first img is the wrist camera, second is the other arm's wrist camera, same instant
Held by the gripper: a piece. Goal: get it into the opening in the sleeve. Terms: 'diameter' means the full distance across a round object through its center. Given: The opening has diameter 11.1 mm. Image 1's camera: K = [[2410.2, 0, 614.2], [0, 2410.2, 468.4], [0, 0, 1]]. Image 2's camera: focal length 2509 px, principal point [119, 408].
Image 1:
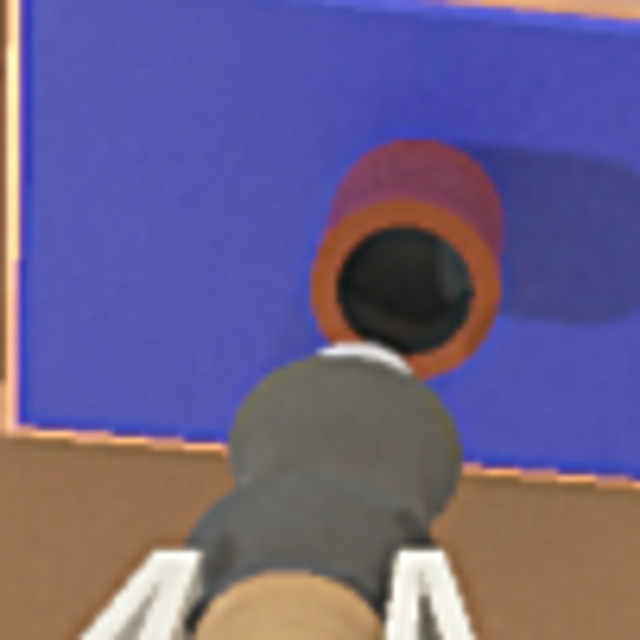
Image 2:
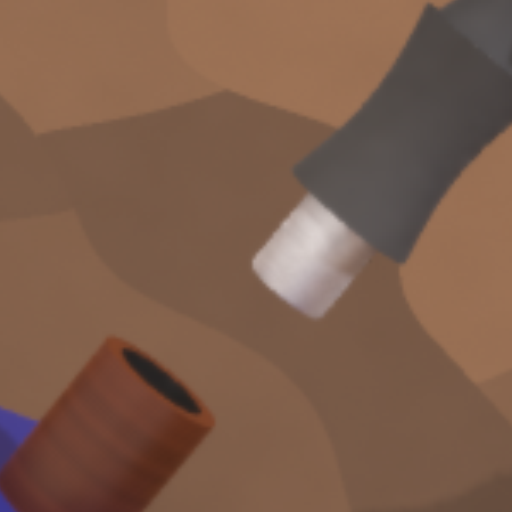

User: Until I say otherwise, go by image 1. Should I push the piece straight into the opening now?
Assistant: No. Shift the piece 0.19 cm right and 0.42 cm closer to the camera. Then slide it straight in.
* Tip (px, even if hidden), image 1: [358, 403]
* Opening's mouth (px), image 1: [404, 291]
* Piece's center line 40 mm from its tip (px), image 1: [301, 629]
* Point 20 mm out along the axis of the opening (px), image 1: [389, 374]
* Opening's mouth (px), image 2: [161, 381]
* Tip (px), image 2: [285, 291]
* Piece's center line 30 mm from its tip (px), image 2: [464, 75]
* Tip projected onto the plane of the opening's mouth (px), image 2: [192, 402]
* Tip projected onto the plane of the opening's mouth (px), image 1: [372, 335]

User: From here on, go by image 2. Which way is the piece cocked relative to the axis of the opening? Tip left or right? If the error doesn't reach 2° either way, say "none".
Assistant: none

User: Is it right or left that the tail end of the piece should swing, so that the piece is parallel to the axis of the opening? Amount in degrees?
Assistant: 0°
